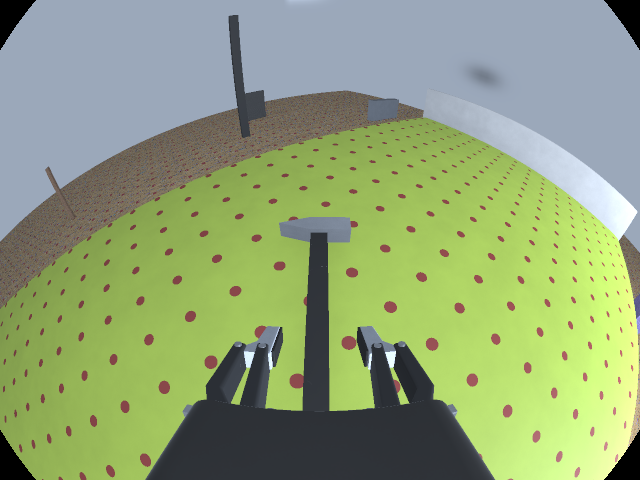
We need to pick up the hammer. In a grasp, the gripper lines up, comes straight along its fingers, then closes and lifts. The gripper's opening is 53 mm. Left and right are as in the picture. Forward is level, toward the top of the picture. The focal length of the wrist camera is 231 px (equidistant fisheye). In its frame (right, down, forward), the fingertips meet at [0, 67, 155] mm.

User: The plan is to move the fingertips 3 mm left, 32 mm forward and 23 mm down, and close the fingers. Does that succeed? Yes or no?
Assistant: No

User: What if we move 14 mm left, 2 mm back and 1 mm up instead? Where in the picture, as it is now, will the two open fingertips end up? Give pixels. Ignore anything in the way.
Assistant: [262, 335] and [337, 337]

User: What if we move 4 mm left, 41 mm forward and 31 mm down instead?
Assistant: [287, 305] and [344, 305]

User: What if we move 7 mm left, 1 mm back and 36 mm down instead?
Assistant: [280, 350] and [343, 351]

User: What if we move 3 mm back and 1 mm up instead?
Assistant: [282, 336] and [357, 336]
